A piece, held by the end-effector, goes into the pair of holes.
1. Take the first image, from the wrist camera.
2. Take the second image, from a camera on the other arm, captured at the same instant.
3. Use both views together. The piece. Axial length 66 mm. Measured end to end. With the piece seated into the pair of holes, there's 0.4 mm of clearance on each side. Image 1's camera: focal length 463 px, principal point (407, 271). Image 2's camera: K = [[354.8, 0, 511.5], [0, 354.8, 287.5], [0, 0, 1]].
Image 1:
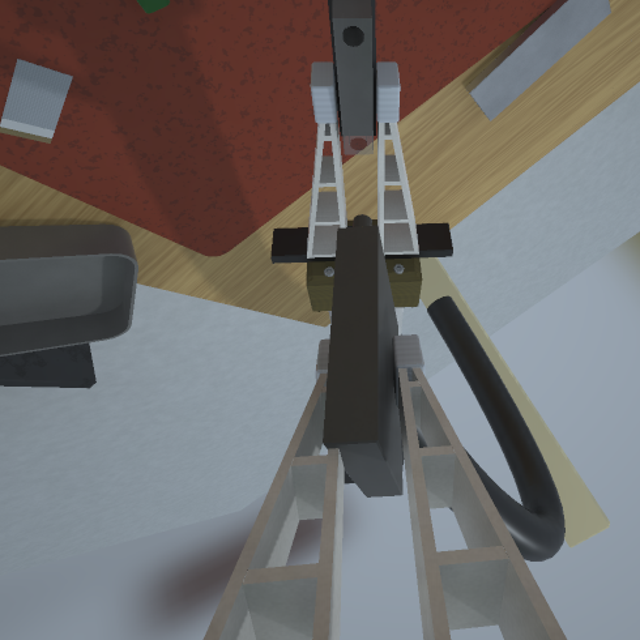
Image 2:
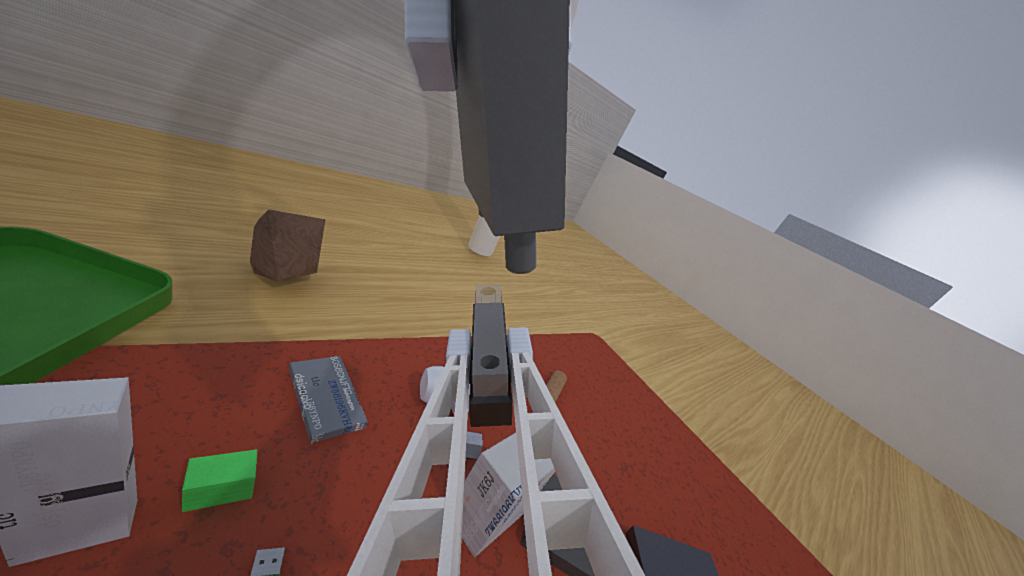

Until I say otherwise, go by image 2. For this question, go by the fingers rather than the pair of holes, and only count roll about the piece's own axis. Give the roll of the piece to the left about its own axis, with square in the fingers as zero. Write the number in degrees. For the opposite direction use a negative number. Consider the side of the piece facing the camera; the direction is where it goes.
-7

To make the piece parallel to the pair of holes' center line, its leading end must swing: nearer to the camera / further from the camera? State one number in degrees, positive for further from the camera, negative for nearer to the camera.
7

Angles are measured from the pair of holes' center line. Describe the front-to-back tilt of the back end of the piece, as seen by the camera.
Leaning away from the camera

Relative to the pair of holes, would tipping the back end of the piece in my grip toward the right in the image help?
Yes

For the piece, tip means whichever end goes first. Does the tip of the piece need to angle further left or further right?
Further left

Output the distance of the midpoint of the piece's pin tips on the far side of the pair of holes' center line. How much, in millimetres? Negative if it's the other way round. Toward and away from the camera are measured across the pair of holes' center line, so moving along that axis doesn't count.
-28.3

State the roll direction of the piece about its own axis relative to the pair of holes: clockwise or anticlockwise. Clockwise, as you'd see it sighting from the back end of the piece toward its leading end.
anticlockwise

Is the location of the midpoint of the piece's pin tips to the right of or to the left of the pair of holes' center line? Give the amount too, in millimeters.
3.8 mm right

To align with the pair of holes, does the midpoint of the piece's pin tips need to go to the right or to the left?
left

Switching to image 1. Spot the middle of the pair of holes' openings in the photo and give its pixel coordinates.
(356, 96)

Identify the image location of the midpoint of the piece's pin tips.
(372, 262)

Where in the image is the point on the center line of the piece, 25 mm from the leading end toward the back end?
(372, 328)

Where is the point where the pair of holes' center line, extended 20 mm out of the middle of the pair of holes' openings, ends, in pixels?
(357, 142)

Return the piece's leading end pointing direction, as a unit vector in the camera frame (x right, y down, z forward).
[-0.04, -0.81, 0.59]

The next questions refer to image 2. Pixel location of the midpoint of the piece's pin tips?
(501, 236)

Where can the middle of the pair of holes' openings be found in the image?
(489, 321)

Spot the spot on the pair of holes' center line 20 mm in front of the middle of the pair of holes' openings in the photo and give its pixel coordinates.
(487, 274)

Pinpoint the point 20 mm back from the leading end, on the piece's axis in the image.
(496, 144)

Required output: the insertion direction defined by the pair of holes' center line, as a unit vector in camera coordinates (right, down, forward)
[-0.02, 0.85, 0.52]

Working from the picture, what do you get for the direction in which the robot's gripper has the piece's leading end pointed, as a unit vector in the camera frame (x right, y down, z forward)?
[0.04, 0.90, 0.42]

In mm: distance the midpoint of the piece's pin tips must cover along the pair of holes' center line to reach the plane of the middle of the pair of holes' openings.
46.1 mm

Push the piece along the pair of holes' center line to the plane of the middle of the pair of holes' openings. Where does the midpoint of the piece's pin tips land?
(501, 378)

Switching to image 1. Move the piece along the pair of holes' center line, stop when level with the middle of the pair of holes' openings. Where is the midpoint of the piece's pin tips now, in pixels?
(367, 157)

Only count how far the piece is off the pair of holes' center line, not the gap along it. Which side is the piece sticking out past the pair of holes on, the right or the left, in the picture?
right
